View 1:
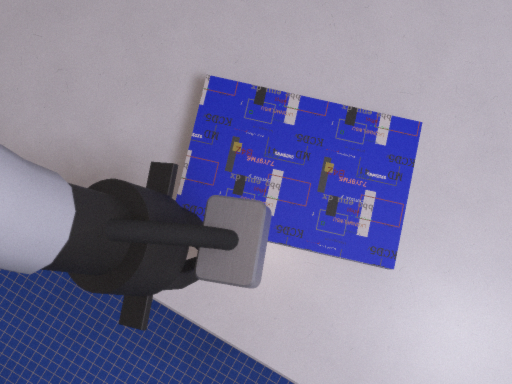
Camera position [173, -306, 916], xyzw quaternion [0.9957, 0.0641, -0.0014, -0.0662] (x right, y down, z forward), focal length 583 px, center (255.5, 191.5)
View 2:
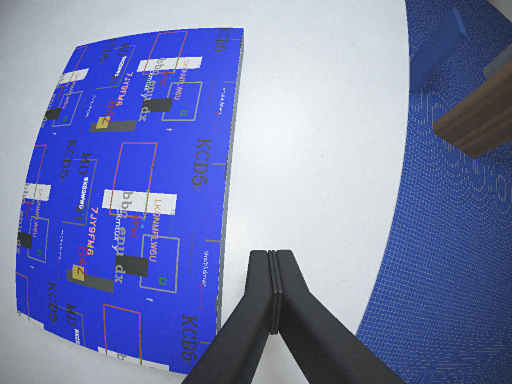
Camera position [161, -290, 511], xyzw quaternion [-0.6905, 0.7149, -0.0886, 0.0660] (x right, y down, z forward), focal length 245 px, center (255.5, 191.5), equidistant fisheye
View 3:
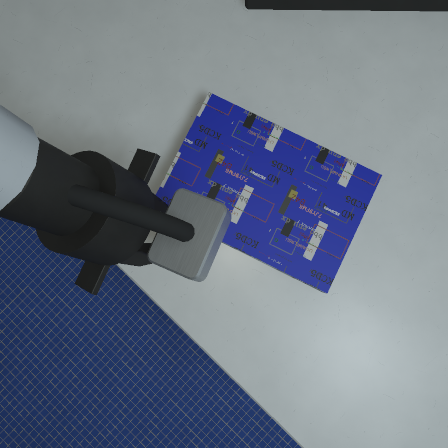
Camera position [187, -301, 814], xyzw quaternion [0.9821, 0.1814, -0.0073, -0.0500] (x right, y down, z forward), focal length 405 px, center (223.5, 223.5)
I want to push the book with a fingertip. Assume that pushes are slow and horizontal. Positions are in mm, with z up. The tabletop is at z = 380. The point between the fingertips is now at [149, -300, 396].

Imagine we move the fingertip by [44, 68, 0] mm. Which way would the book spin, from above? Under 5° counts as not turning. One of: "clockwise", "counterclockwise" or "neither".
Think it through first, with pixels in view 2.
The push goes from [270, 271] to [134, 184].
In view 2, it goes mostly left.
The center of mass is at [112, 172]. Projected to the push's height, it's at [108, 169].
The push's line passes through the center of mass.
Pushing left, through the center of mass, slides it with almost no turn.
Answer: neither
